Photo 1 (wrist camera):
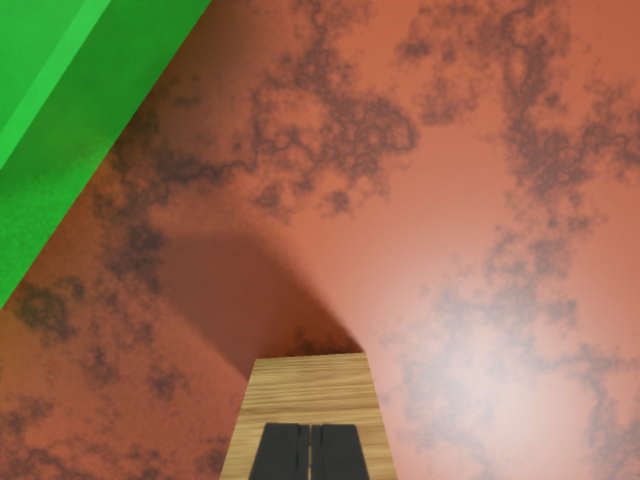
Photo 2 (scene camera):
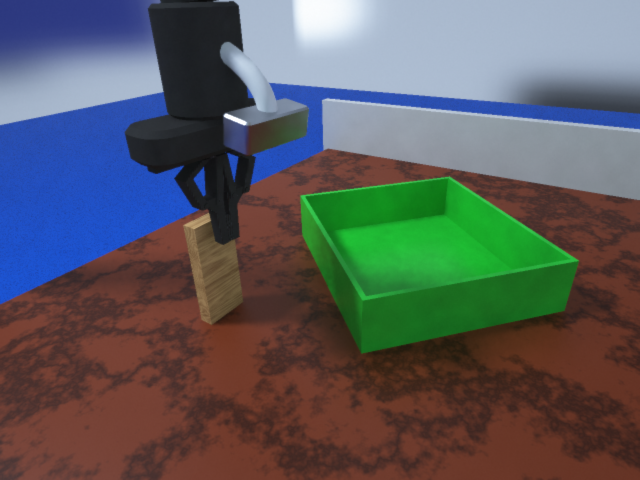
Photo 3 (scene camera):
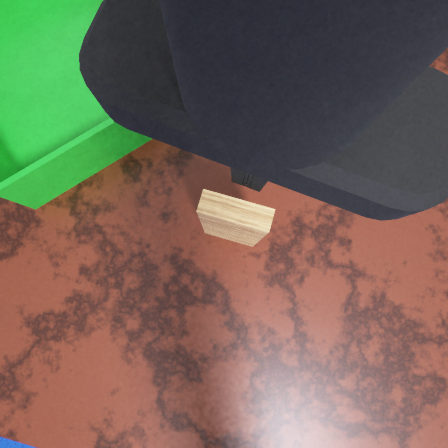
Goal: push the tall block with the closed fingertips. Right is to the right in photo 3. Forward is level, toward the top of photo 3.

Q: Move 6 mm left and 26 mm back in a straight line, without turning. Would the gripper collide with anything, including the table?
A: Yes
